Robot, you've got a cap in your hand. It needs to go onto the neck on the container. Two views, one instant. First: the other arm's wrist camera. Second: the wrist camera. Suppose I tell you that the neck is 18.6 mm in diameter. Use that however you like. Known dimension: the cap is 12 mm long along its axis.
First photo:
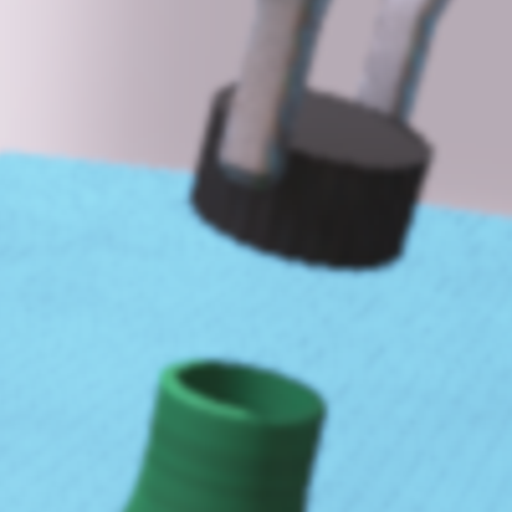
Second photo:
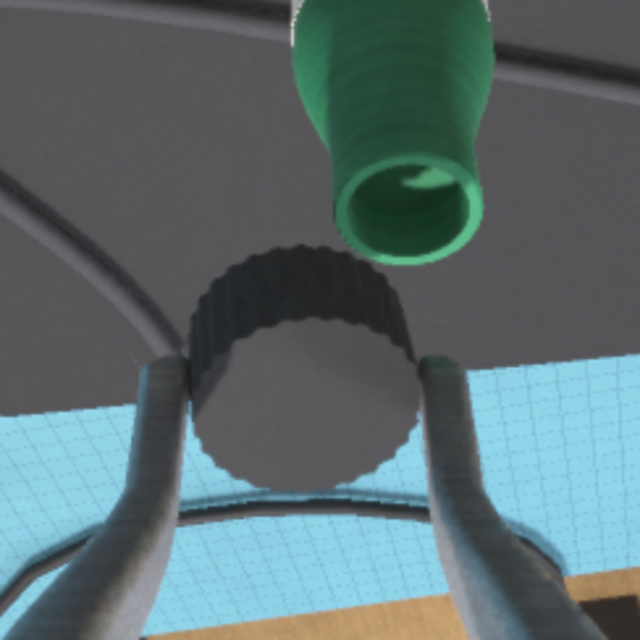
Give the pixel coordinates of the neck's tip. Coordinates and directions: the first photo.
[244, 387]
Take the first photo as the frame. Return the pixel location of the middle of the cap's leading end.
[296, 223]
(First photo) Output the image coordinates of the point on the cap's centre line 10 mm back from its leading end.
[318, 141]
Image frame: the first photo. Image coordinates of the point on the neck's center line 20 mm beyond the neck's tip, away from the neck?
[282, 209]
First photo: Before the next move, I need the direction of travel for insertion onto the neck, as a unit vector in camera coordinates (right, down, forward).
[-0.20, 0.91, 0.37]
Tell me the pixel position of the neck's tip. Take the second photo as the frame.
[408, 212]
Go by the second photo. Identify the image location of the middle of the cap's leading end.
[297, 332]
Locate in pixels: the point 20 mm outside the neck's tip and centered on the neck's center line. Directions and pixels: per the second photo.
[420, 333]
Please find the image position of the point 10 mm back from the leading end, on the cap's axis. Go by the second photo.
[305, 393]
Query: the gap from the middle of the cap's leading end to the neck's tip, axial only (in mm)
15.7 mm
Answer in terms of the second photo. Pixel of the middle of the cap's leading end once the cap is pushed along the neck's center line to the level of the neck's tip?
[297, 238]
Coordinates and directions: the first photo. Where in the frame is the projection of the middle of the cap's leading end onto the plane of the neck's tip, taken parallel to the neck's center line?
[268, 353]
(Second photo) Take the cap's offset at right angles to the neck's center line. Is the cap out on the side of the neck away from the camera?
Yes
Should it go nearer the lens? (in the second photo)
Yes
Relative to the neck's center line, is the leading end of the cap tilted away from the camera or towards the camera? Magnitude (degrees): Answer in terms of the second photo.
away, 5.5 degrees
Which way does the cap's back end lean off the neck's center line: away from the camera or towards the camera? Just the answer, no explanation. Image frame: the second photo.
towards
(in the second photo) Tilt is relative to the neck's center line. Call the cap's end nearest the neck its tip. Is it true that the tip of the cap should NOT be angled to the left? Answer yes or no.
yes
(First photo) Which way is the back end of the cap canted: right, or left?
It's canted right.
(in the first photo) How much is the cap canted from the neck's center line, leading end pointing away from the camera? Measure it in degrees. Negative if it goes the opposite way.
7.6
